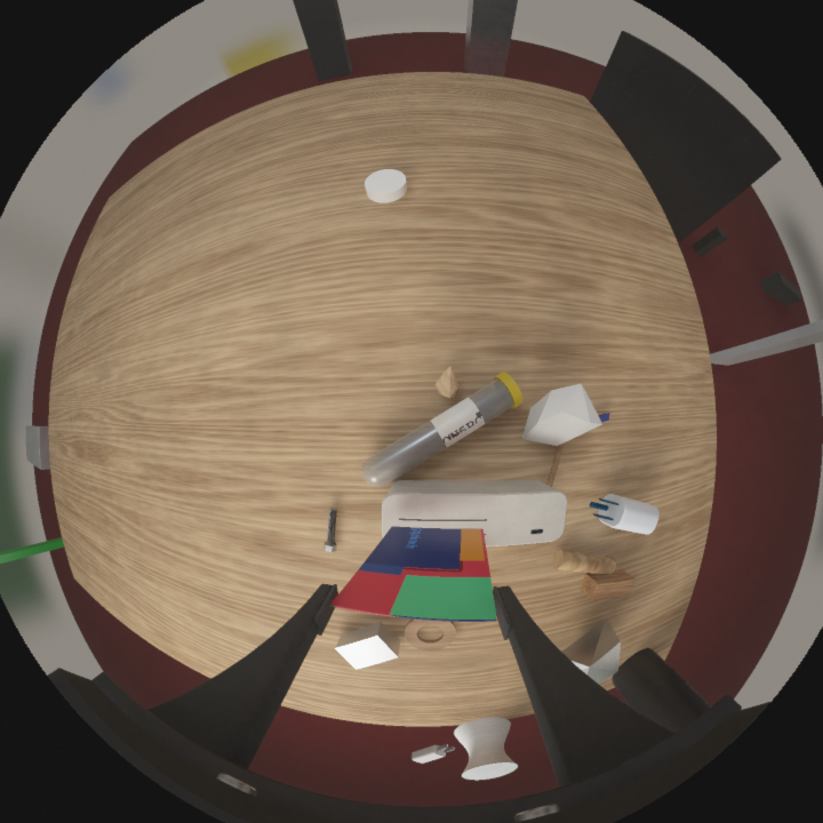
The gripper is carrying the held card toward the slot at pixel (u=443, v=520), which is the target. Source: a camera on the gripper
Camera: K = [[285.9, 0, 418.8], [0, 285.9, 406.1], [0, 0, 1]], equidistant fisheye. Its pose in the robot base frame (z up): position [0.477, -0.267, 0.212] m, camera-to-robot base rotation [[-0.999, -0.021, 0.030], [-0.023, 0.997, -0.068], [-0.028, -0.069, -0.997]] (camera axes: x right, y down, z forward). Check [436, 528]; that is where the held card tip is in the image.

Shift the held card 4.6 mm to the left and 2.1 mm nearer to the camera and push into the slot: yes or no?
No. That move goes the wrong way. Tilt the held card's rear end 7° to the right, pivoting on its tip. Shift the held card 4.6 mm to the right and 2.1 mm nearer to the camera. Then push it straight in.
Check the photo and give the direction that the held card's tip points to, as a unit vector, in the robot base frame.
[-0.13, 0.00, -0.99]
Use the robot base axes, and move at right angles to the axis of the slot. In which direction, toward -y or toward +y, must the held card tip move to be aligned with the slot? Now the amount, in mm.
2.8 mm -y
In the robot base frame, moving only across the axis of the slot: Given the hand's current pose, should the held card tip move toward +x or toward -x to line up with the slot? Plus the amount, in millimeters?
4.2 mm -x
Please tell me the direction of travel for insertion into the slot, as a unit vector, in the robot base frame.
[0.00, 0.00, -1.00]
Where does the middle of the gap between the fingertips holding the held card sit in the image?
[414, 597]
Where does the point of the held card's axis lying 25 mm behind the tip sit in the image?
[432, 545]
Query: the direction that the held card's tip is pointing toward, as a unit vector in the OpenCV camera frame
[0.16, 0.07, 0.99]
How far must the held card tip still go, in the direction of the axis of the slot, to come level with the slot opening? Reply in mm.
7.6 mm
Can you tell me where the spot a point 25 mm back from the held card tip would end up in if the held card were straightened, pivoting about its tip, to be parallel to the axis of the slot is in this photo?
[438, 545]
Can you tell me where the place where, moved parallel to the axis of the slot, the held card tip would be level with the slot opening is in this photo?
[436, 524]
